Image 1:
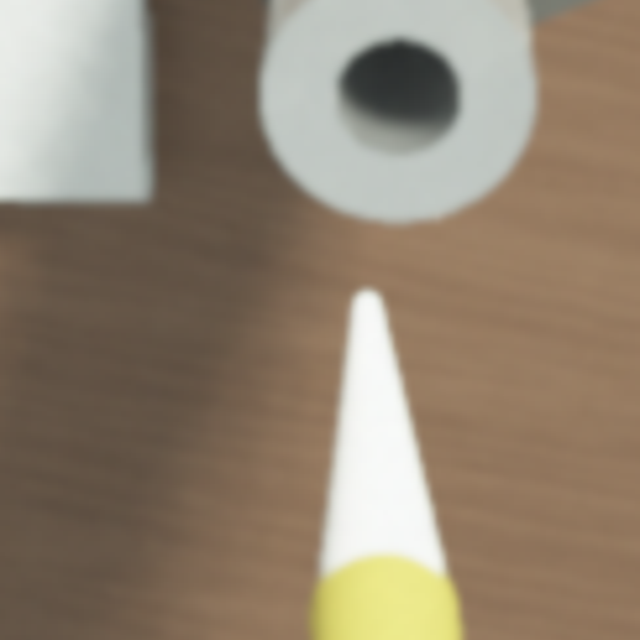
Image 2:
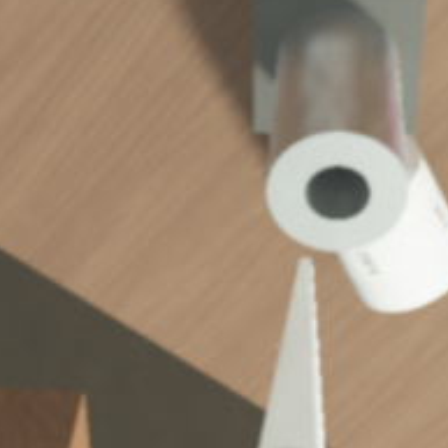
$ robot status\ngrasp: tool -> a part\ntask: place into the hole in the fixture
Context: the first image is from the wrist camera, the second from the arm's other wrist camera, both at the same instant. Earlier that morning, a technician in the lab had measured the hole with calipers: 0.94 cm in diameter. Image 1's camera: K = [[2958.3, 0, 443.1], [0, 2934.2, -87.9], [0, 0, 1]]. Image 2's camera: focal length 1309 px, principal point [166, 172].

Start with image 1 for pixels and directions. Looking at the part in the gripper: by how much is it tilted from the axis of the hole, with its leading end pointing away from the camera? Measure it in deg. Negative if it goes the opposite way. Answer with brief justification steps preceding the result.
Leading end at [366, 304]
30 mm back along its center line: [379, 547]
If it were straight, that would be at [361, 541]
The difference has a component of 6.5 px away from the camera
At about 15.29 px/mm, that's 6.5 / 15.29 = 0.4 mm
Its rear end leans asin(0.4 / 30) = 1° that way, so its leading end points towards the camera
=> -1
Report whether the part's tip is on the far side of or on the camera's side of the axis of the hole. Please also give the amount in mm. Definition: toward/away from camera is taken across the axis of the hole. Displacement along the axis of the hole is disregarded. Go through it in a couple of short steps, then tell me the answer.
Image 1: leading end at [366, 304], hole at [398, 97]
Image 2: leading end at [305, 262], hole at [337, 193]
Let g be the gap along the axis, d the offset away from image 1's camera, and s the offset to the right in image 1
s ≈ -2.1 mm
In image 1 it looks 13.8 mm out along the axis: 0.38 g + 0.92 d + 0.01 s = 13.8
In image 2 it looks 8.6 mm out along the axis: 0.54 g - 0.38 d + 0.75 s = 8.6
Solving: g = 22.8 mm, d = 5.6 mm
=> Far side, 5.6 mm
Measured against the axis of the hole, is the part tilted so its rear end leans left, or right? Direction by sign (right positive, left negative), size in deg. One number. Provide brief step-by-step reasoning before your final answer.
Leading end at [366, 304]
30 mm back along its center line: [379, 547]
If it were straight, that would be at [361, 541]
The difference has a component of 18.5 px right
At about 17.61 px/mm, that's 18.5 / 17.61 = 1.1 mm
Its rear end leans asin(1.1 / 30) = 2° that way, so its leading end points left
=> 2
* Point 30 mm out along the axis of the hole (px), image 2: [338, 327]
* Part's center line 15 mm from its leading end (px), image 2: [299, 341]
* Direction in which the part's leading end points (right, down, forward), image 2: [0.13, -0.55, 0.82]
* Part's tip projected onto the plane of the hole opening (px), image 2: [308, 167]
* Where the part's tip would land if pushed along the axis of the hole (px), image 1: [369, 166]
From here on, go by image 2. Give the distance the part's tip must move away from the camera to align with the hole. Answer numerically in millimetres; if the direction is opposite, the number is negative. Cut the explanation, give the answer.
4.3
